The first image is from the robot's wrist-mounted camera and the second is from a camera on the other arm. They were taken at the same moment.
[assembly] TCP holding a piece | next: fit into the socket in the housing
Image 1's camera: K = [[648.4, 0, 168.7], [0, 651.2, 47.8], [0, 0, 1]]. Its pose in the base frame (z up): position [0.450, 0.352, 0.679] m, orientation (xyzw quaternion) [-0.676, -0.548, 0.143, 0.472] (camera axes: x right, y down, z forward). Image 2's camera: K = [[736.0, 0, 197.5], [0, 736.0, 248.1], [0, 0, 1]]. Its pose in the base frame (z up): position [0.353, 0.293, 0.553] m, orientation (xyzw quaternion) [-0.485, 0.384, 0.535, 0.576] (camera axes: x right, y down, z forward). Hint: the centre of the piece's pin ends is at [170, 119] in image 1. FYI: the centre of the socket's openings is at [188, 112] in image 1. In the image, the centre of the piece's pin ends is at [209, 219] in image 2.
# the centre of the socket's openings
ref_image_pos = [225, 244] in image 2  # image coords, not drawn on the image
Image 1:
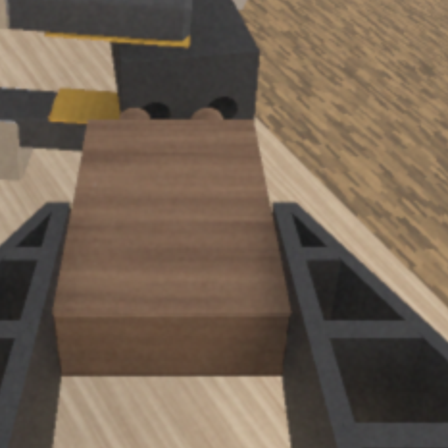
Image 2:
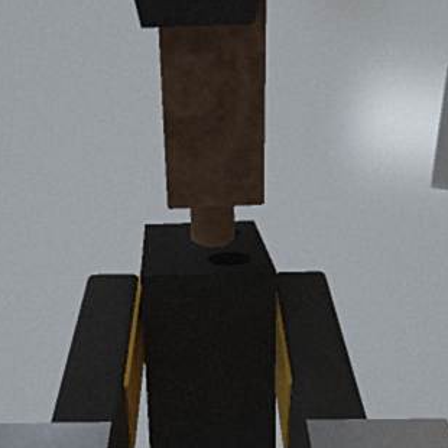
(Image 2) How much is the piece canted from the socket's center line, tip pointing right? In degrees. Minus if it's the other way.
0
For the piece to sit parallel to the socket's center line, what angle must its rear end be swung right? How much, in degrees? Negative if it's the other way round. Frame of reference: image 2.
0
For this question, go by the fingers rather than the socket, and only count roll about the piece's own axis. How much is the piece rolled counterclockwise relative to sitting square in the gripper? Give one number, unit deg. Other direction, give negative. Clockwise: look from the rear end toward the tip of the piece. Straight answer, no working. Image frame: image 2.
0
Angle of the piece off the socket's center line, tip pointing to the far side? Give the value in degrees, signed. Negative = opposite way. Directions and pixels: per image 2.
9
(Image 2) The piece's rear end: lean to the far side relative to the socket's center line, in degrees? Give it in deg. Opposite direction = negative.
-9
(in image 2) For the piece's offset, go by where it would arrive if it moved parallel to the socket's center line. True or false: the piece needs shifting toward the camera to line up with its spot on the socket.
False
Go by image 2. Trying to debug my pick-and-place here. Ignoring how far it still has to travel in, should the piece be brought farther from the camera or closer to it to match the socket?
Farther
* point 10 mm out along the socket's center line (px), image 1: [195, 136]
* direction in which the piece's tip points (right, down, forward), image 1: [0.00, -0.49, 0.87]
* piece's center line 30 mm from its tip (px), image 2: [206, 59]
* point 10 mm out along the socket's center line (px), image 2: [224, 196]
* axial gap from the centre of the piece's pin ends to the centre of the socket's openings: 6.8 mm
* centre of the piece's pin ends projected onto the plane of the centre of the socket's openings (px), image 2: [210, 254]
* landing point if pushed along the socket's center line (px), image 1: [166, 103]
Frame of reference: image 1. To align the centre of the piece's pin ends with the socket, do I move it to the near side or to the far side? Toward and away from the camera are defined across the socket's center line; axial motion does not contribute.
far side
